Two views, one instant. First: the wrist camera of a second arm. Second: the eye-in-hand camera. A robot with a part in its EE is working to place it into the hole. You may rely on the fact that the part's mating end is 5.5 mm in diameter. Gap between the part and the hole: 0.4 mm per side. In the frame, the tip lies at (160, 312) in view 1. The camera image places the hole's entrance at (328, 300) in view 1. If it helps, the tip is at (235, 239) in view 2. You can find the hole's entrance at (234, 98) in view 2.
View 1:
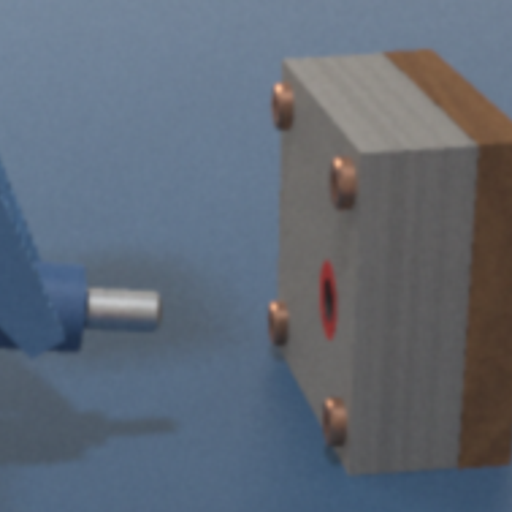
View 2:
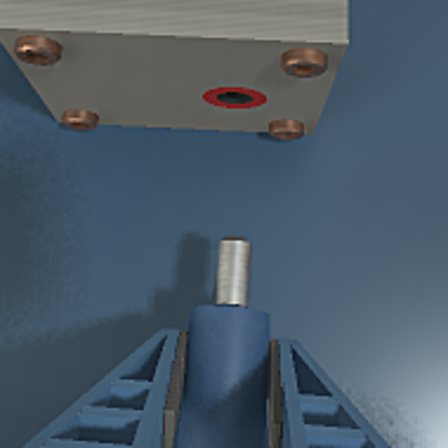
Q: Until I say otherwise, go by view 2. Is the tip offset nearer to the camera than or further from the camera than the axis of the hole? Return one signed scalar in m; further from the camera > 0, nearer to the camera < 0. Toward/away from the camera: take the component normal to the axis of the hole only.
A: -0.0002
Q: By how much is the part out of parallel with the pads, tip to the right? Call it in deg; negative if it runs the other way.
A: 0
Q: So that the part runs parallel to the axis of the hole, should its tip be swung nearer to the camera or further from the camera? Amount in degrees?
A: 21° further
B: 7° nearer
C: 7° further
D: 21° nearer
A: B
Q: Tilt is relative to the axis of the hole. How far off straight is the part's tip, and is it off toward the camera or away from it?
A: 7°, away from the camera
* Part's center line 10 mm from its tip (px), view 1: (87, 309)
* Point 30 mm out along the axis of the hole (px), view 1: (112, 314)
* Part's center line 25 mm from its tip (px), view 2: (223, 417)
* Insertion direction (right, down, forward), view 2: [0.05, -0.92, 0.39]
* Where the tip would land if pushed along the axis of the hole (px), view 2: (241, 97)
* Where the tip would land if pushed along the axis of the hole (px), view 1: (330, 301)
